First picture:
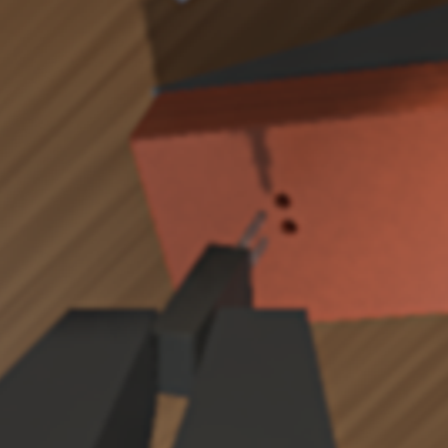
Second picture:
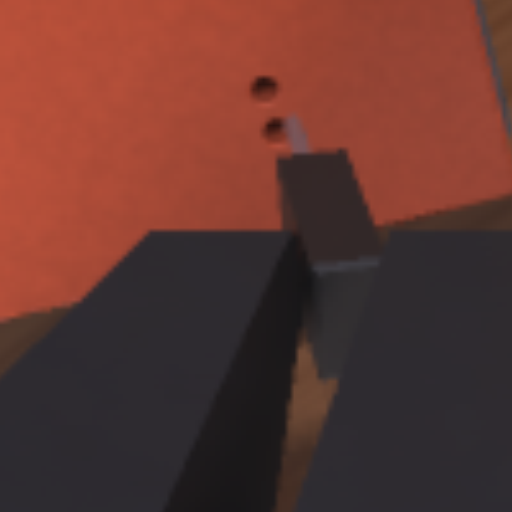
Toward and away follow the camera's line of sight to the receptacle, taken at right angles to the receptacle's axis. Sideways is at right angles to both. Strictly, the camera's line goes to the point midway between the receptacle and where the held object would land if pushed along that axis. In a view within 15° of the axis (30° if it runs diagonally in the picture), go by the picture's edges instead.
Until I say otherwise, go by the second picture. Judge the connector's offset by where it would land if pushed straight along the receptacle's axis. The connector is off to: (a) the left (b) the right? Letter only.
b

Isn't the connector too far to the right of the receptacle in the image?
Yes

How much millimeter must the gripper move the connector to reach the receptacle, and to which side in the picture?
1.1 mm to the left

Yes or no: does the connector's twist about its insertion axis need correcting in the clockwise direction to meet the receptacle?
No

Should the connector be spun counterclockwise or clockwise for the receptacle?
Counterclockwise

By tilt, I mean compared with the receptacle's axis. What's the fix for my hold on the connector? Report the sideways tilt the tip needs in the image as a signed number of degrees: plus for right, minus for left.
5°

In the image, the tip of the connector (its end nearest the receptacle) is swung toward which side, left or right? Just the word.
left
